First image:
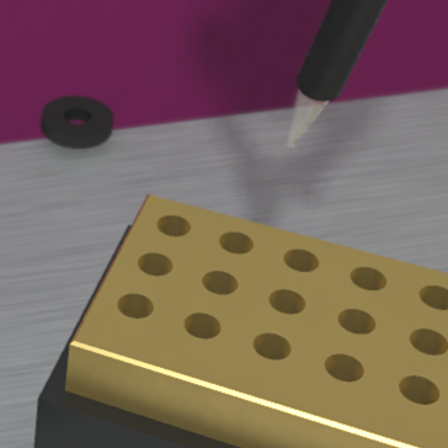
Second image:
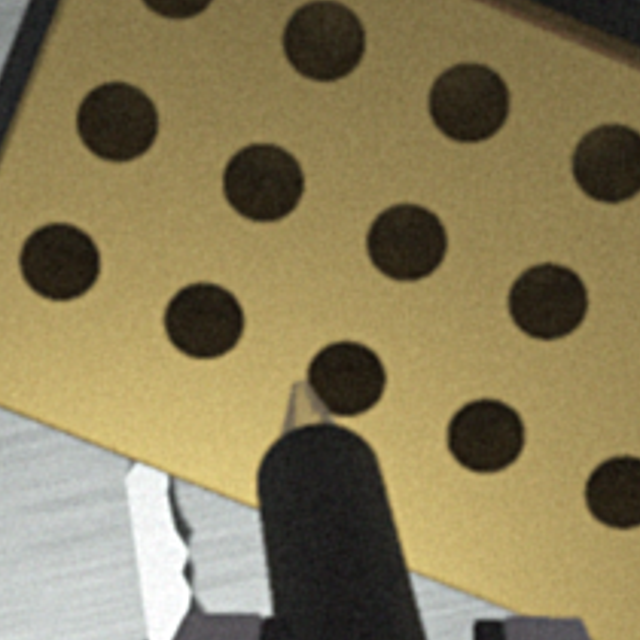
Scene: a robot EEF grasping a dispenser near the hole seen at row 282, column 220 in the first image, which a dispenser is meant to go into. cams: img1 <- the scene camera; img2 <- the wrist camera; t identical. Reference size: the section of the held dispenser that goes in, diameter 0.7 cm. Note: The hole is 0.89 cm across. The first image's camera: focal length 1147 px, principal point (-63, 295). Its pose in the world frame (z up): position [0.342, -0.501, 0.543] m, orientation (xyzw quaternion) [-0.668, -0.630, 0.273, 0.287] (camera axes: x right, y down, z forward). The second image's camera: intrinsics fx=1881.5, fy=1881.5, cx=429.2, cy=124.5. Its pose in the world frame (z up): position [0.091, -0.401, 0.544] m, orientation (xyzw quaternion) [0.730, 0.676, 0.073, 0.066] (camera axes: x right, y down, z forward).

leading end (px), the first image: (289, 145)
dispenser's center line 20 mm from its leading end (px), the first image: (324, 72)
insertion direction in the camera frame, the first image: [0.00, 0.73, 0.69]
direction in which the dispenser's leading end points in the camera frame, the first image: [-0.13, 0.65, 0.75]
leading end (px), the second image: (300, 387)
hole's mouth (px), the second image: (263, 183)
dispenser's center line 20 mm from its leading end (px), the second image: (323, 502)
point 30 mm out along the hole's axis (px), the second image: (240, 256)
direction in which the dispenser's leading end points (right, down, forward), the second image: [-0.15, -0.29, 0.95]
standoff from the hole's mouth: 47.0 mm
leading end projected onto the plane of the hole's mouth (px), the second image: (322, 243)
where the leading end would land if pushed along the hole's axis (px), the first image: (249, 301)
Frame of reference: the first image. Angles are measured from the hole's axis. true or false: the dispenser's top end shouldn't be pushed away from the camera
false
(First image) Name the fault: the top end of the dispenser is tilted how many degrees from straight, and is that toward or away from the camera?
3 degrees toward the camera
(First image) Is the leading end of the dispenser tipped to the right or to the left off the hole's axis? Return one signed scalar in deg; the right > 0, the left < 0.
-9
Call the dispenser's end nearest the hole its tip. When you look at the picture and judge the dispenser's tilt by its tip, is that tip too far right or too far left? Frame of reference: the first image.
The tip is too far left.
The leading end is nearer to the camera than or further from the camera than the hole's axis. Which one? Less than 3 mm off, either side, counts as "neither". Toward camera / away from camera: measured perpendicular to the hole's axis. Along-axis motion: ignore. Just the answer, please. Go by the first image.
nearer
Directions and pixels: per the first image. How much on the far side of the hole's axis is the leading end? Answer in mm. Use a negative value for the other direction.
-4.4
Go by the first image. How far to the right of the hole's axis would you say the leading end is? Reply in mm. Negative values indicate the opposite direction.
8.0
